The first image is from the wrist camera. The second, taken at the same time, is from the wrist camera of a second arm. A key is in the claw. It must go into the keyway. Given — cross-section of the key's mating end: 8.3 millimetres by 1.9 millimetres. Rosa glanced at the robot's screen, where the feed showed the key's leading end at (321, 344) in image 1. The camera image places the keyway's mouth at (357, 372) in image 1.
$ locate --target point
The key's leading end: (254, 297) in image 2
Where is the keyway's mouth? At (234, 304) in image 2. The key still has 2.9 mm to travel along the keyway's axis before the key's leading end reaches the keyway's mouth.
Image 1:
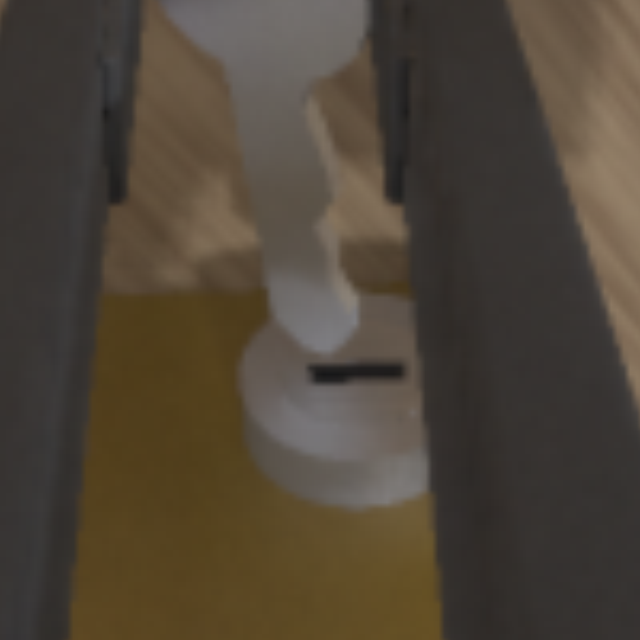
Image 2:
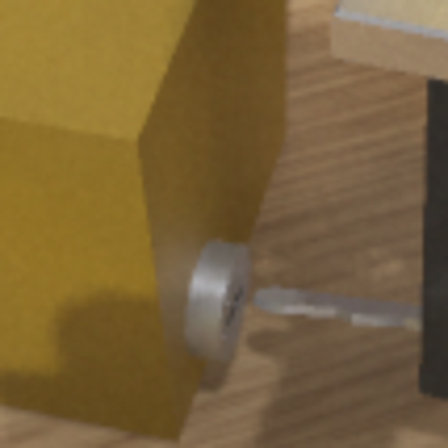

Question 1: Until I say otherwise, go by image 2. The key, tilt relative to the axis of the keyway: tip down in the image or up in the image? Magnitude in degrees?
4 degrees down
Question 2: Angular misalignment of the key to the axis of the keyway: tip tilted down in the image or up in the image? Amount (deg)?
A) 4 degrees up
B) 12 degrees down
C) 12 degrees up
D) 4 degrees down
D
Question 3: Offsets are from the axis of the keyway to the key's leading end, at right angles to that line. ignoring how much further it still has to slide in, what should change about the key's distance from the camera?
make it closer
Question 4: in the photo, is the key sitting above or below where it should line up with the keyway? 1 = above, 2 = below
1
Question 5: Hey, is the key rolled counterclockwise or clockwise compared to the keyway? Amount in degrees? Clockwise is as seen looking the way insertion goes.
30 degrees clockwise
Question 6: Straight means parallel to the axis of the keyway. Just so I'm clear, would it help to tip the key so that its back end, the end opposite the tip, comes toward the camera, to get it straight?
Yes
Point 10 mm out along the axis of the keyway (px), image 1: (355, 293)
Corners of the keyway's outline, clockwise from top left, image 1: (308, 365), (405, 360), (407, 379), (309, 384)
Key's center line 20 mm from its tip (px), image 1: (293, 175)
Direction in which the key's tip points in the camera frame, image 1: [0.14, 0.83, 0.53]
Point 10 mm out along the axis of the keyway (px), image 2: (286, 314)
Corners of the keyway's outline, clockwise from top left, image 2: (241, 282), (241, 290), (228, 327), (228, 319)
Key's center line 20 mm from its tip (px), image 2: (360, 311)
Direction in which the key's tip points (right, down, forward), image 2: [-0.98, -0.14, 0.10]
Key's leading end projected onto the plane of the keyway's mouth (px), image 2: (239, 294)
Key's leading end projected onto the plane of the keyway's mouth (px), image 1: (322, 366)
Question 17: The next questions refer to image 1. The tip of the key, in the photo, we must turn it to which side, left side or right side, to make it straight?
left
